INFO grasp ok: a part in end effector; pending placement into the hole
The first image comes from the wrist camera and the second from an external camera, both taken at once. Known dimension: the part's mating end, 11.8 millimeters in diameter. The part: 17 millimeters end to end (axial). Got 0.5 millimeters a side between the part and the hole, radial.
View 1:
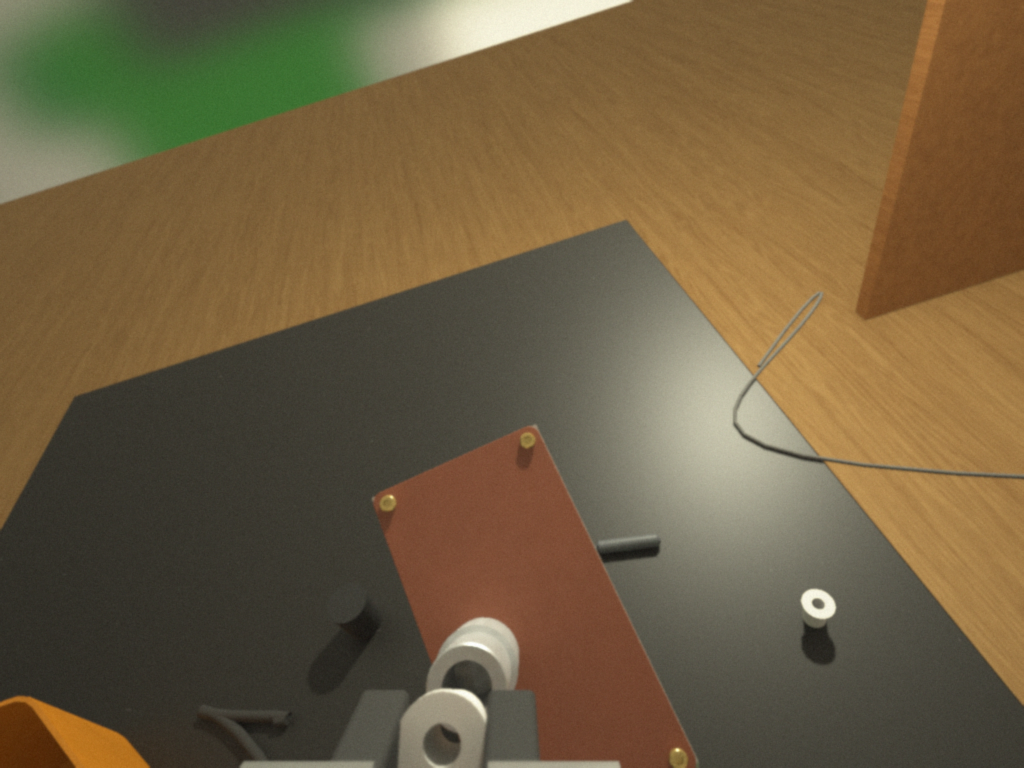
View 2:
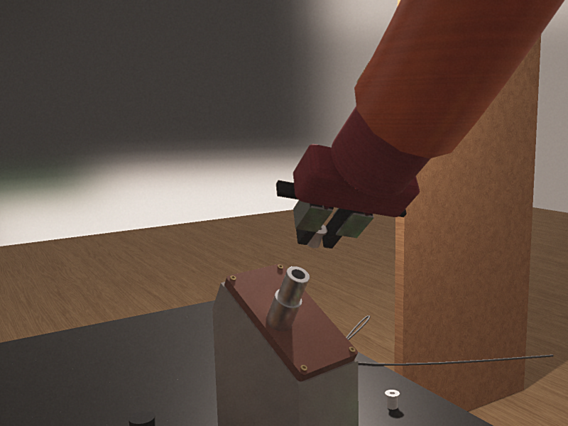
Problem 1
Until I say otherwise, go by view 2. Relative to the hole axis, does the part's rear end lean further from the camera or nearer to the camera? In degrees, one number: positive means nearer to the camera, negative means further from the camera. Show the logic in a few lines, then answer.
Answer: Leading end at (312, 243)
10 mm back along its center line: (316, 234)
If it were straight, that would be at (316, 234)
The difference has a component of 0.1 px further from the camera
At about 0.66 px/mm, that's 0.1 / 0.66 = 0.2 mm
Its rear end leans asin(0.2 / 10) = 1° that way, so its leading end points nearer to the camera
Answer: -1
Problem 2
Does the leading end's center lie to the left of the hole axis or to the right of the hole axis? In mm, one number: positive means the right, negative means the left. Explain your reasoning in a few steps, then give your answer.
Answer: Leading end at (312, 243), hole at (298, 274)
Gap along the axis ≈ 34.3 mm
Pushed straight in, it lands at (300, 274)
Its miss has a component of 1.7 px to the right
Scale that way ≈ 1.16 px/mm
Offset = 1.7 / 1.16 = 1.5 mm
Answer: 1.5
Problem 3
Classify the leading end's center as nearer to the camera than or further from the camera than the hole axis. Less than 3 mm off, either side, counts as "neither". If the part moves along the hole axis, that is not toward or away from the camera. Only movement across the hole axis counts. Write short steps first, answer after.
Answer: Leading end at (312, 243), hole at (298, 274)
Gap along the axis ≈ 34.3 mm
Pushed straight in, it lands at (300, 274)
Its miss has a component of 0.3 px further from the camera
Scale that way ≈ 0.7 px/mm
Offset = 0.3 / 0.7 = 0.4 mm
Answer: neither
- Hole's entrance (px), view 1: (466, 688)
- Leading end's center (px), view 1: (456, 724)
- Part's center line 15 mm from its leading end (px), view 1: (443, 742)
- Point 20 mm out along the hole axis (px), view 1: (457, 706)
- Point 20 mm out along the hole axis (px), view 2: (305, 256)
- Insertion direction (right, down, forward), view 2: [-0.30, 0.79, 0.53]
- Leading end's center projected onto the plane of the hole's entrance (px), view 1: (472, 689)
